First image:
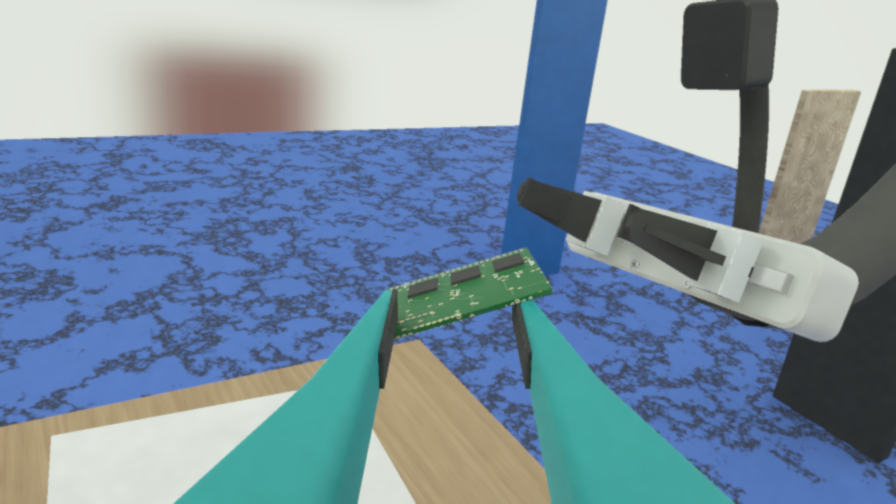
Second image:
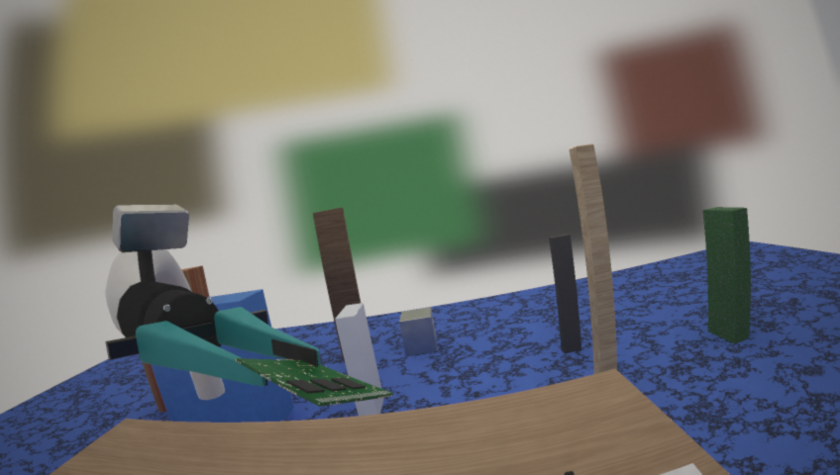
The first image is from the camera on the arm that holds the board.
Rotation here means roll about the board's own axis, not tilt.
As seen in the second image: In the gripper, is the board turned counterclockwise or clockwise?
Clockwise
